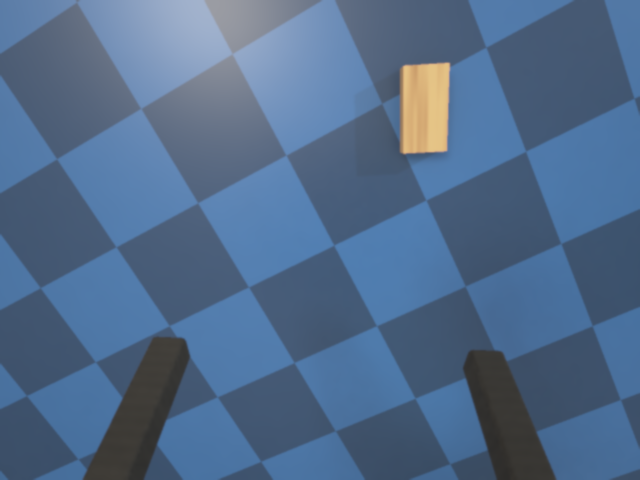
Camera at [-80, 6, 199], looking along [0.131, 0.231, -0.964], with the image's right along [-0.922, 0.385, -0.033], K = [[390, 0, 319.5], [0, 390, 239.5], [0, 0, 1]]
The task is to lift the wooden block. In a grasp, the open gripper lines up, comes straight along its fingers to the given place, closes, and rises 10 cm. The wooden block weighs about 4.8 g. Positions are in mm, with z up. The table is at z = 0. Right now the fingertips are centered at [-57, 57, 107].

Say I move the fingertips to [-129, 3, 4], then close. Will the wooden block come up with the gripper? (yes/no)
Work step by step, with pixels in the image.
Open fingertips: [349, 83] and [508, 87]
Their height above the table: 4 mm
Way in: clear.
The fingers overlap it by 8 mm from their tips.
Width at the pads: 19 mm
Once gripped, the pads press on it head-on.
Weight: about 4.8 g
Center of mass: [423, 110]
The pads can hold that.
Answer: yes
